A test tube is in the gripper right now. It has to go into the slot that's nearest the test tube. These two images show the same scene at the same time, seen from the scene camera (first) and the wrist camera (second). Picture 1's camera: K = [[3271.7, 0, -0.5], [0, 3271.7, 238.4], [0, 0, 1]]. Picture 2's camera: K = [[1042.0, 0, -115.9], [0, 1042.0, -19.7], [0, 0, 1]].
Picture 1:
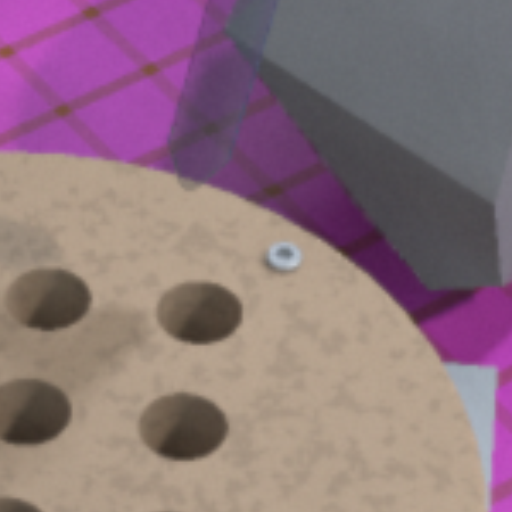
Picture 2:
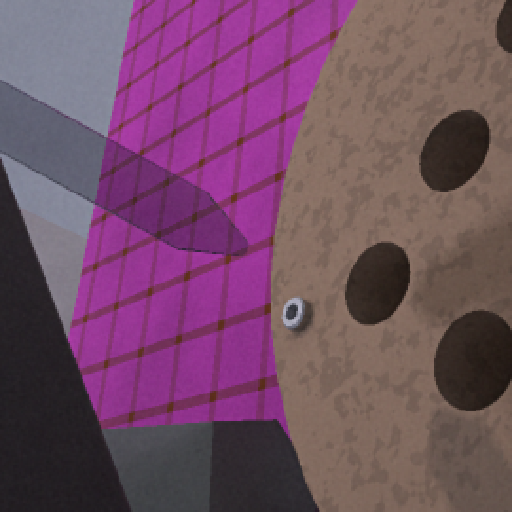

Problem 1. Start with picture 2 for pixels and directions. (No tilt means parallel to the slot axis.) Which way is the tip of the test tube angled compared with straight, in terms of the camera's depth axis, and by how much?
Toward the camera, 10.3°

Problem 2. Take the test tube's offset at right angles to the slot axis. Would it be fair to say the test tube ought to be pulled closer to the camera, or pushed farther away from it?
pushed

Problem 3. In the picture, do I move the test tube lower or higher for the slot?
Move it higher in the picture.

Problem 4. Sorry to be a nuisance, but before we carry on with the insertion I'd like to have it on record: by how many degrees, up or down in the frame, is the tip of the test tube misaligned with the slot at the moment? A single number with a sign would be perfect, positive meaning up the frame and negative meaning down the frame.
-2.8°
